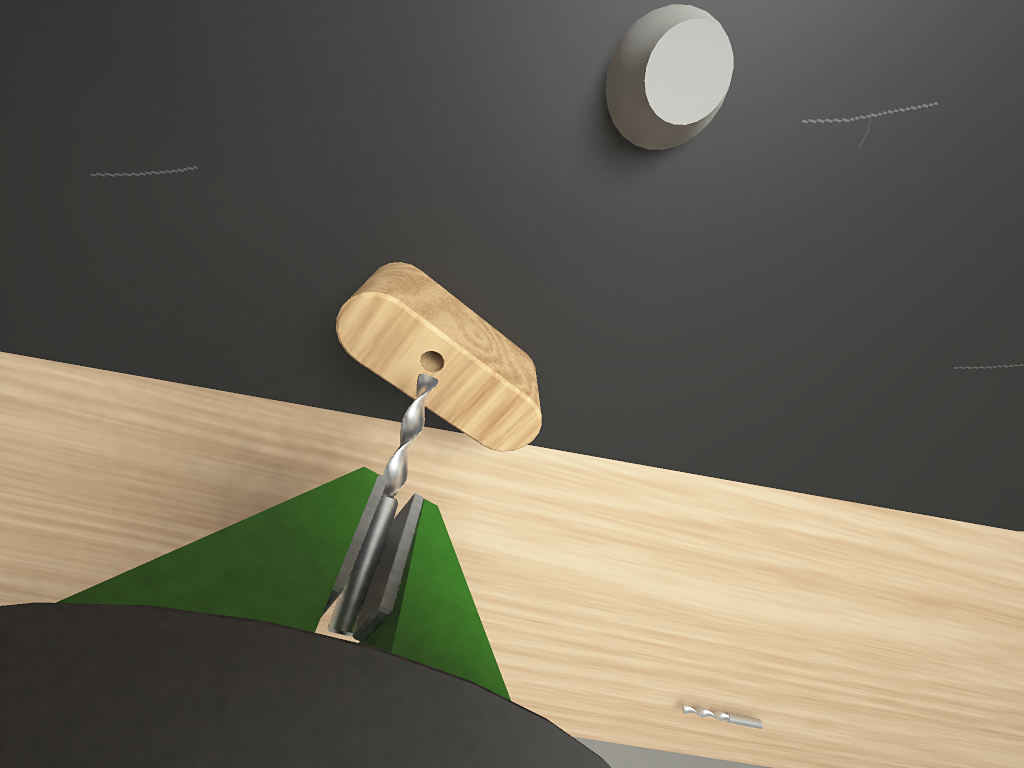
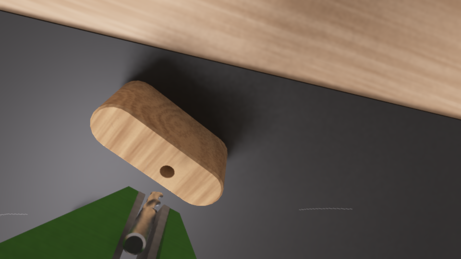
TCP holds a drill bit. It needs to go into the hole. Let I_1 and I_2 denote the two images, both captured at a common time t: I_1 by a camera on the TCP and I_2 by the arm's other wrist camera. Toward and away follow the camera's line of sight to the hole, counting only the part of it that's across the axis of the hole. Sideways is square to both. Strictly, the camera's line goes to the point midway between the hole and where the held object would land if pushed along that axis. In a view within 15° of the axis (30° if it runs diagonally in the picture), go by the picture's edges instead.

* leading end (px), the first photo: (428, 377)
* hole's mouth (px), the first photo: (432, 362)
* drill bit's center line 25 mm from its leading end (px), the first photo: (396, 472)
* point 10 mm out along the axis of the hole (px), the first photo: (426, 379)
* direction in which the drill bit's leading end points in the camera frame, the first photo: [0.18, -0.82, 0.55]
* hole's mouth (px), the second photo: (167, 171)
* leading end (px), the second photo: (156, 194)
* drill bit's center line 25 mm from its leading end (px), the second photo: (149, 210)
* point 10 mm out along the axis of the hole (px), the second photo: (161, 185)
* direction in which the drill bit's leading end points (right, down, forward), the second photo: [-0.14, 0.01, 0.99]
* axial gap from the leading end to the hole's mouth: 13 mm
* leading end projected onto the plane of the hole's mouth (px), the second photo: (164, 175)
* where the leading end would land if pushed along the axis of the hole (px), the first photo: (436, 354)
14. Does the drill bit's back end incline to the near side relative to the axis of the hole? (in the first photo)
no
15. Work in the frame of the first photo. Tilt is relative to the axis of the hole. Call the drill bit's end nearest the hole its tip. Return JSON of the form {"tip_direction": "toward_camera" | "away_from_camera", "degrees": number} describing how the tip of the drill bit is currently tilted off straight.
{"tip_direction": "toward_camera", "degrees": 29}
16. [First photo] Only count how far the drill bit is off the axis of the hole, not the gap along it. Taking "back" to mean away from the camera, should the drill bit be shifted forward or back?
back
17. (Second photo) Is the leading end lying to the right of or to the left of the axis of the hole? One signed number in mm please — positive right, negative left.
0
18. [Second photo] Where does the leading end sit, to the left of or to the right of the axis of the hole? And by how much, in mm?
0 mm
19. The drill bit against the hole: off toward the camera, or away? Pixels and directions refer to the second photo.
away
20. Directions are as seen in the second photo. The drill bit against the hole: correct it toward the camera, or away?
toward the camera
